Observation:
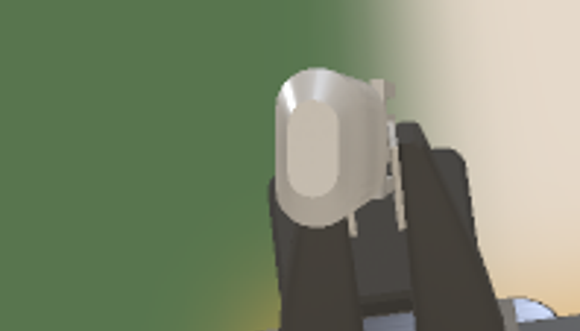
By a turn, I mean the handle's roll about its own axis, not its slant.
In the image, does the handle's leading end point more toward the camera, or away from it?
toward
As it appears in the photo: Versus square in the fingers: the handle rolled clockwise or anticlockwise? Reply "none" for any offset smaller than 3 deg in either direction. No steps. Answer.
clockwise
